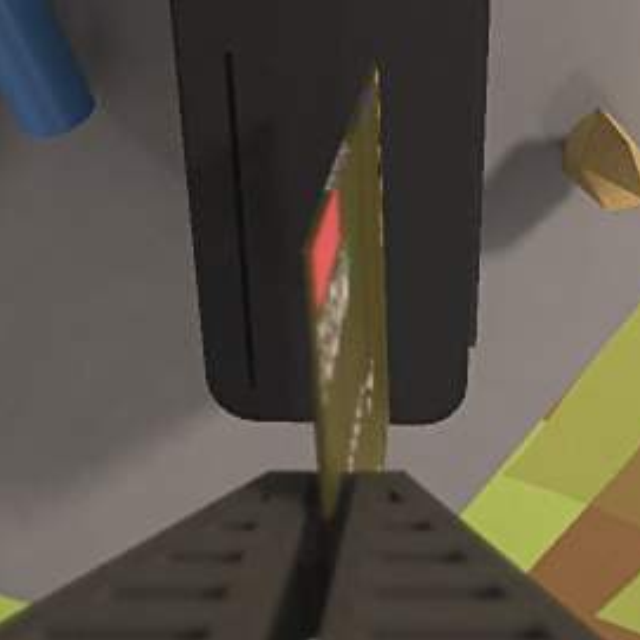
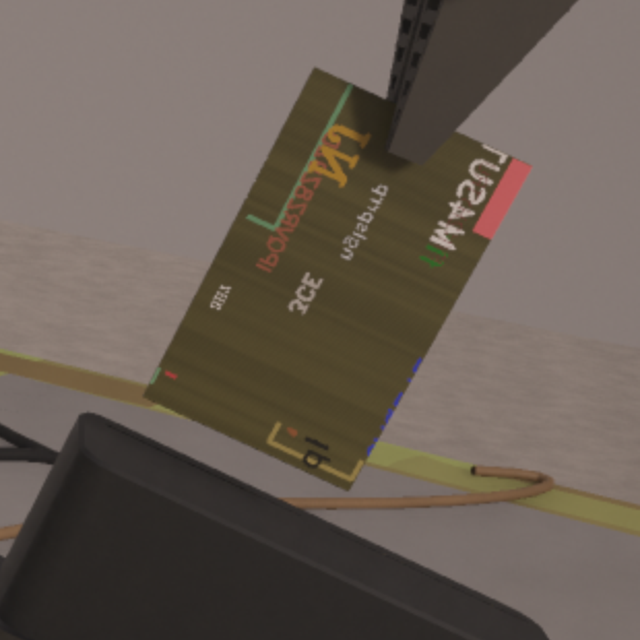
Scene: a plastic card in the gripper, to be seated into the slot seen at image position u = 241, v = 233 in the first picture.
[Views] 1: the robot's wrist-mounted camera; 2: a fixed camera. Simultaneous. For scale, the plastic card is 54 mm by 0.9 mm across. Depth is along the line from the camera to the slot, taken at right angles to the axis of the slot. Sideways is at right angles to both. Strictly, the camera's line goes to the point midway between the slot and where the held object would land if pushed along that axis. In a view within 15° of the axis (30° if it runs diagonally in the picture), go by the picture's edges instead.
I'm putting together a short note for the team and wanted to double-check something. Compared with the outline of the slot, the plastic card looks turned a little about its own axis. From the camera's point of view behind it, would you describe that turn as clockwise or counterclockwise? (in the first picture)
Counterclockwise

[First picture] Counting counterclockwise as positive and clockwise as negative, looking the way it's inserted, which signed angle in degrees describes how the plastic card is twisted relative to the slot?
1.5°

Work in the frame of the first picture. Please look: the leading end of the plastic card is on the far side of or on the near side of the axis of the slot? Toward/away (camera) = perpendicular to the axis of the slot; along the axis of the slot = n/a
Near side
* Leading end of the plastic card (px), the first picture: (381, 257)
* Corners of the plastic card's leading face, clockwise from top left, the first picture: (372, 74), (378, 74), (389, 413), (383, 413)
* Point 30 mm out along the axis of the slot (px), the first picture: (208, 295)
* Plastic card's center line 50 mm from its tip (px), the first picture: (358, 392)
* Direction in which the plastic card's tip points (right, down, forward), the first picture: [0.00, -0.54, 0.84]
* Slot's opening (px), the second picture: (202, 469)
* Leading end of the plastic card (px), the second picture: (245, 444)
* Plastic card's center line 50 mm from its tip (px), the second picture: (346, 257)
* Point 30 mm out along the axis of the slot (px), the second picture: (258, 366)
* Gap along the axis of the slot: 15.6 mm
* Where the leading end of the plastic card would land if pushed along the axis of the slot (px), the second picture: (214, 499)
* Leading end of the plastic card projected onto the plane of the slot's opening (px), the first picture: (386, 228)

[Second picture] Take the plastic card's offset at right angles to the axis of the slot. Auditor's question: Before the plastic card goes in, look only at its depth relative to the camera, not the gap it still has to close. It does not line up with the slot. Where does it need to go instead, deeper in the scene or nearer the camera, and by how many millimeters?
Deeper in the scene, 23.0 mm

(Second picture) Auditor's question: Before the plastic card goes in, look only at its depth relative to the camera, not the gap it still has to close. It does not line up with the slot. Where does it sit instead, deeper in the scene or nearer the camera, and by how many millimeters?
Nearer the camera, 23.0 mm
